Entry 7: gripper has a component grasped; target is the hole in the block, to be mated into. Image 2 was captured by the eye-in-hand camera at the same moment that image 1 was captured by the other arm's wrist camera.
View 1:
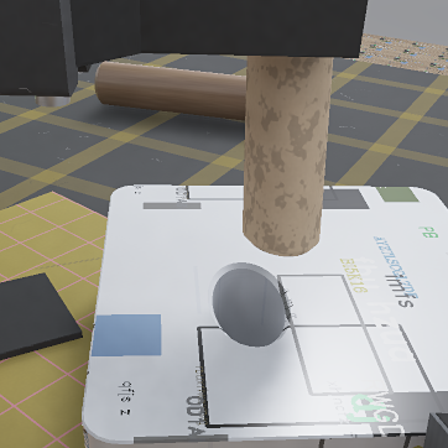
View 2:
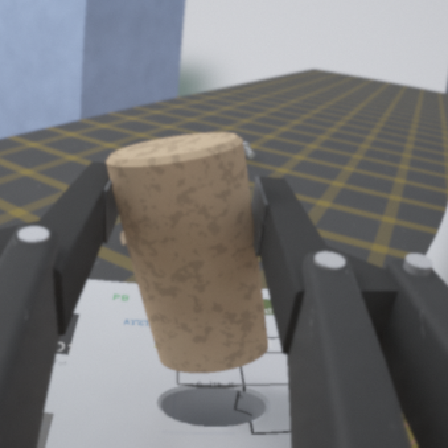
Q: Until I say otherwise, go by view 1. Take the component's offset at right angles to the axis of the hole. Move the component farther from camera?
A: No
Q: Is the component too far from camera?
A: Yes
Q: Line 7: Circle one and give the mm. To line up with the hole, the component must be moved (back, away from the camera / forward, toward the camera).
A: Forward, toward the camera, 2.1 mm
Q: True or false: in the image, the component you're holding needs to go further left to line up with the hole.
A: True
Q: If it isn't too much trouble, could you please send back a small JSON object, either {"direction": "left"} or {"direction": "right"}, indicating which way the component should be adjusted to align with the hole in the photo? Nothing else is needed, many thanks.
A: {"direction": "left"}
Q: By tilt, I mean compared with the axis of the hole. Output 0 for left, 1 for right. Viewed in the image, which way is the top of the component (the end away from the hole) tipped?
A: 0
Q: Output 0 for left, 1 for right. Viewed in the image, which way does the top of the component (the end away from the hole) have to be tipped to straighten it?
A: 1
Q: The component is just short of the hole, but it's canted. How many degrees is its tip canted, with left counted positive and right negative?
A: -3°
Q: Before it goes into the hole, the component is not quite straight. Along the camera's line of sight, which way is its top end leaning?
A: Away from the camera
